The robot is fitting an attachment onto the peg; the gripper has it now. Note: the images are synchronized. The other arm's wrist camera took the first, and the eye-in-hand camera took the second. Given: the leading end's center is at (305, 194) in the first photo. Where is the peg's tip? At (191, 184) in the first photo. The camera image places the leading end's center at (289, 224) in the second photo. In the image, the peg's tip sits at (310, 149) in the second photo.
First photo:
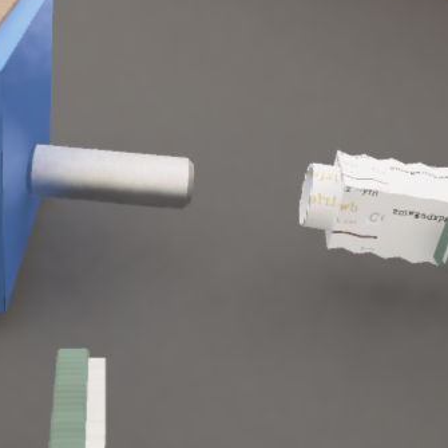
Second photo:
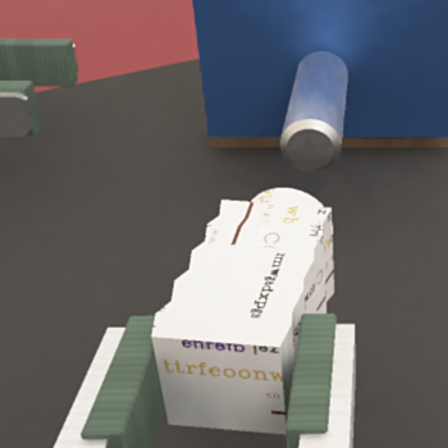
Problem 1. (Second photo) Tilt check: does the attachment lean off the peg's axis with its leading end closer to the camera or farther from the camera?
closer

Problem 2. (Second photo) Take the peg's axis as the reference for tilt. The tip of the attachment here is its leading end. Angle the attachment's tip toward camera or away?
away

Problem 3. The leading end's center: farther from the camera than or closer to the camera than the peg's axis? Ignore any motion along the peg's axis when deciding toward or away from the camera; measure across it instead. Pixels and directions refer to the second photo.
closer

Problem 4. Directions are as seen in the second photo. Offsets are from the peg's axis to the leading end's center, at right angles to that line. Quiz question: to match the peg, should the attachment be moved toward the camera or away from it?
Away from it

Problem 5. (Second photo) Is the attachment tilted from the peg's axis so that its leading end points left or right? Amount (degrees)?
8° right

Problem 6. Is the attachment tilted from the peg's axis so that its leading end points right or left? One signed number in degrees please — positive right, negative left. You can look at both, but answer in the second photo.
+8
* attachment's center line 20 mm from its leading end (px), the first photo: (364, 203)
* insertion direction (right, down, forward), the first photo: [-1.00, -0.09, -0.04]
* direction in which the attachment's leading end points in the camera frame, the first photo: [-0.98, -0.16, 0.08]
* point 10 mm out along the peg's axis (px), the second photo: (307, 167)
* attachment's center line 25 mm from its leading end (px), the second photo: (261, 292)
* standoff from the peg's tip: 39 mm
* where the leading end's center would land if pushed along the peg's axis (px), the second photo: (303, 145)
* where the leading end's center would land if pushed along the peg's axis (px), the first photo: (191, 184)
